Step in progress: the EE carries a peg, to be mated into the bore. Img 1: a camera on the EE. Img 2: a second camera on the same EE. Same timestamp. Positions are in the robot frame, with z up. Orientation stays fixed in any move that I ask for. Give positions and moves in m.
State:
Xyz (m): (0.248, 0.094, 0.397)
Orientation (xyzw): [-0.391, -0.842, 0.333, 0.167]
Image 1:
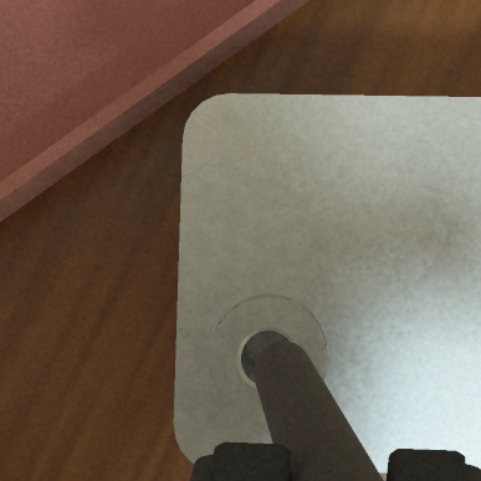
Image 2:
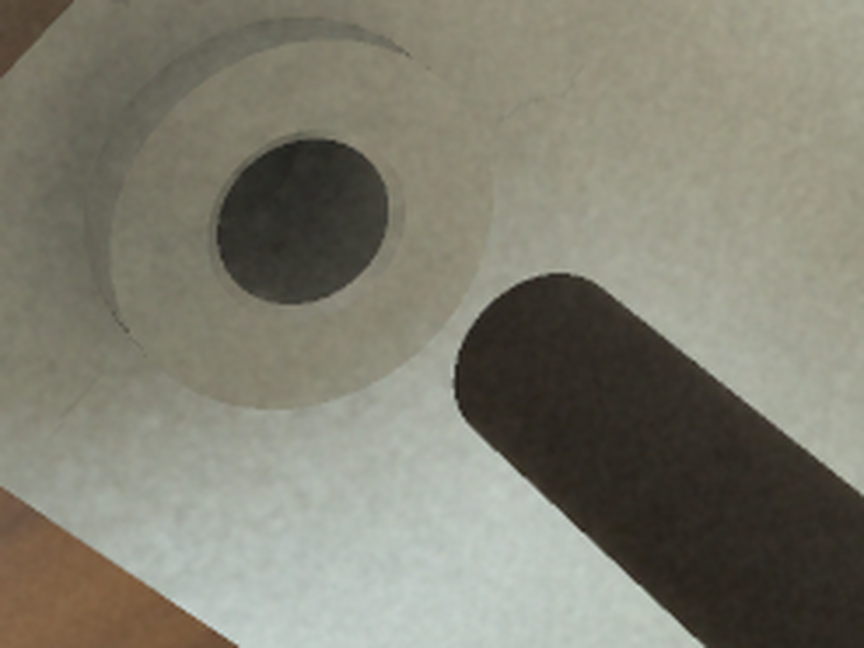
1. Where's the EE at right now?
(0.248, 0.094, 0.397)
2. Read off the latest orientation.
[-0.391, -0.842, 0.333, 0.167]
